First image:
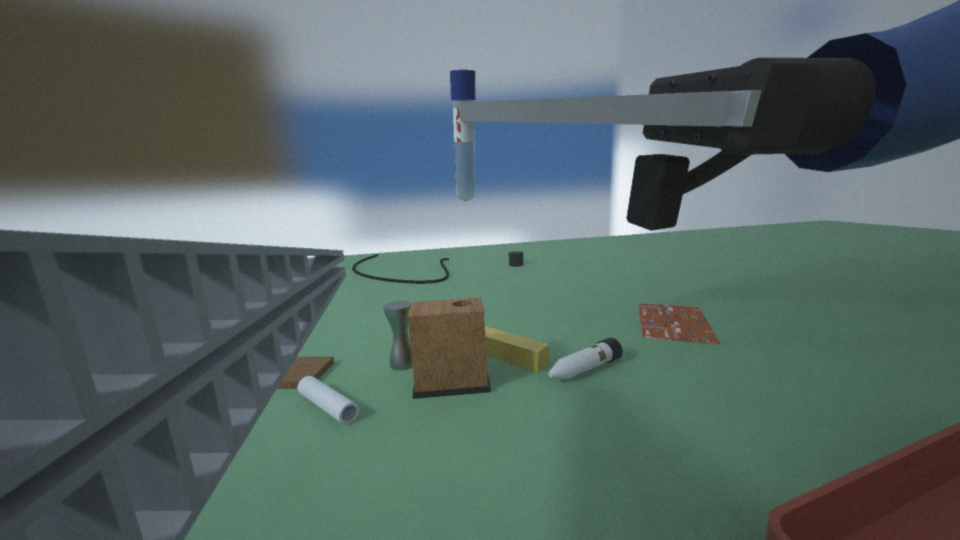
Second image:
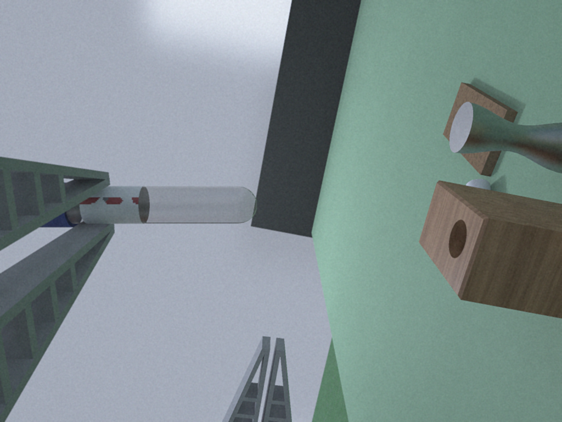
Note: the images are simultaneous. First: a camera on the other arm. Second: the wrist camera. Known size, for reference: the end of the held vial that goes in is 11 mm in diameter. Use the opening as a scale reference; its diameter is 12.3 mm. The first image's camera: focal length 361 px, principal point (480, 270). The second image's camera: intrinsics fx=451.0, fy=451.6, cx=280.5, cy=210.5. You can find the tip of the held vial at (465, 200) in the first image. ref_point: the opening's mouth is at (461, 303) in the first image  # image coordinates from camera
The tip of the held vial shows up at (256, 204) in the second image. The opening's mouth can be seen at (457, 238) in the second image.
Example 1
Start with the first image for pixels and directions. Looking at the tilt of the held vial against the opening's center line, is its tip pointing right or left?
Left

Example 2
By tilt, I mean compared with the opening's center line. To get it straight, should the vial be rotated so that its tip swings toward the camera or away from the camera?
Toward the camera
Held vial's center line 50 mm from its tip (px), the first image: (463, 108)
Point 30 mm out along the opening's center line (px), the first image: (458, 256)
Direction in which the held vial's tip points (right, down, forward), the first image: [0.01, 0.92, 0.40]
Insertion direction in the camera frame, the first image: [0.05, 0.97, 0.23]
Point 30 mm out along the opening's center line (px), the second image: (363, 221)
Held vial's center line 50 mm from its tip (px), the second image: (87, 204)
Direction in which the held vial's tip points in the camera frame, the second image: [1.00, 0.00, 0.00]
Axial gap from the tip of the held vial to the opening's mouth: 63.6 mm
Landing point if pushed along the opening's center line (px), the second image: (465, 244)
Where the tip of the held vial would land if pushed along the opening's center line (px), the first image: (471, 302)

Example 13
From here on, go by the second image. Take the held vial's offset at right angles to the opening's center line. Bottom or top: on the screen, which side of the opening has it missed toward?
bottom

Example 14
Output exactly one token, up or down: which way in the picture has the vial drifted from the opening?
down
